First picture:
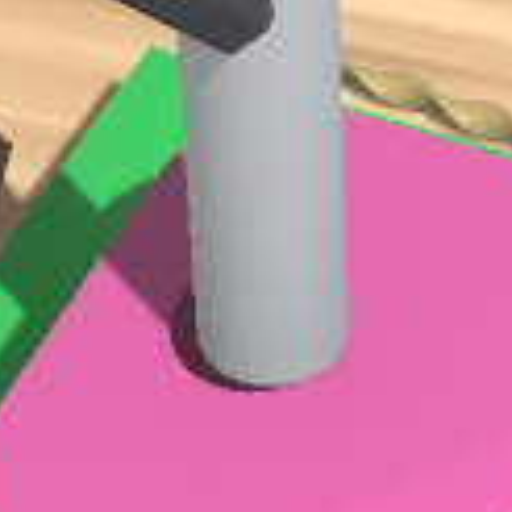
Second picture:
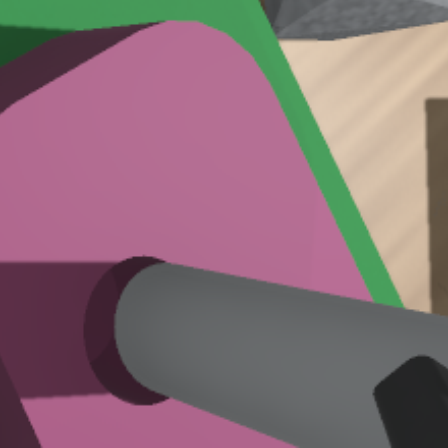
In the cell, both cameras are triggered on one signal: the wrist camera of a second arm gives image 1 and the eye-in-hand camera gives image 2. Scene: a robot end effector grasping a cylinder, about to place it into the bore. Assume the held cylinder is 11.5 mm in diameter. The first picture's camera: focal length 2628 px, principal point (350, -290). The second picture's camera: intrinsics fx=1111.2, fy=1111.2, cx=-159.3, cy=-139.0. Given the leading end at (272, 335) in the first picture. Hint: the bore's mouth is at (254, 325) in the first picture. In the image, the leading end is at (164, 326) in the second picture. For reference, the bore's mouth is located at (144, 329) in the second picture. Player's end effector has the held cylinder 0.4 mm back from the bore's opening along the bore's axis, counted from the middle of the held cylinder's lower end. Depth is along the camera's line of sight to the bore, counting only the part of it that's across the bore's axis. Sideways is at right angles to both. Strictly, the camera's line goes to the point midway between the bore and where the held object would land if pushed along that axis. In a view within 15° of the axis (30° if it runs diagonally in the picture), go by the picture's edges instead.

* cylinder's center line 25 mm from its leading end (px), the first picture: (261, 85)
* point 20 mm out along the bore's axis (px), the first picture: (246, 137)
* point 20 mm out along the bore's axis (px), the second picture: (295, 378)
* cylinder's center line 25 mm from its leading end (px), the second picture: (358, 382)
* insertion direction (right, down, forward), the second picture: [-0.34, 0.20, 0.92]
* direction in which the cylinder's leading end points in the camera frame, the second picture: [-0.30, 0.22, 0.93]
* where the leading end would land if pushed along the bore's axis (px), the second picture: (162, 325)
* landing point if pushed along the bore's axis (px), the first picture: (273, 338)
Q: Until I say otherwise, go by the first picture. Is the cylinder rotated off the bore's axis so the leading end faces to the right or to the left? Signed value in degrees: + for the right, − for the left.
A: 0
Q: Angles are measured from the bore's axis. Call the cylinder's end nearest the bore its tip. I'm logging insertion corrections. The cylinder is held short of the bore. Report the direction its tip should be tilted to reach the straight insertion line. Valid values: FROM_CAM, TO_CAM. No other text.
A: FROM_CAM
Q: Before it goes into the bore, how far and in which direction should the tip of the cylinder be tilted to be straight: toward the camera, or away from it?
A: 2° away from the camera
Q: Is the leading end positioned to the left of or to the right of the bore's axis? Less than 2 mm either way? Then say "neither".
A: neither
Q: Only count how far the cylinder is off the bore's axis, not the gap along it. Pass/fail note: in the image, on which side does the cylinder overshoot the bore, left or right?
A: Right
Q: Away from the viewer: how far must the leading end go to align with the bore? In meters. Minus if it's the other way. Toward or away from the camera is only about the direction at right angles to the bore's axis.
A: 0.0014
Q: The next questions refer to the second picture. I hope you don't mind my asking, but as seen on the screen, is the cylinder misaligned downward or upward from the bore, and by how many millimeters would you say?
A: Upward, 0.8 mm
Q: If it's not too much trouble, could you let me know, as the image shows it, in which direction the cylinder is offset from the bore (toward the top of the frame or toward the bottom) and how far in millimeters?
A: Toward the top of the frame, 0.8 mm
